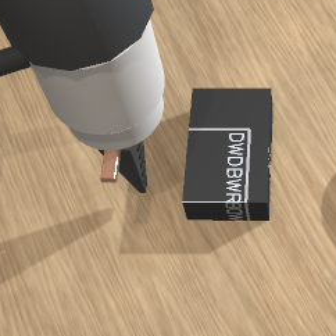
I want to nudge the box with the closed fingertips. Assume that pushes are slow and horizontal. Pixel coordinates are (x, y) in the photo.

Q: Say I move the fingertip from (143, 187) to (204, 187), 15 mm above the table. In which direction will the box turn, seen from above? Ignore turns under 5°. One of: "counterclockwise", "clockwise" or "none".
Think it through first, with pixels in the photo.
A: In the photo, it goes mostly right.
The center of mass is at (230, 153).
The push's line passes below the center of mass.
Pushing right, below the center of mass, turns it counterclockwise.
Answer: counterclockwise
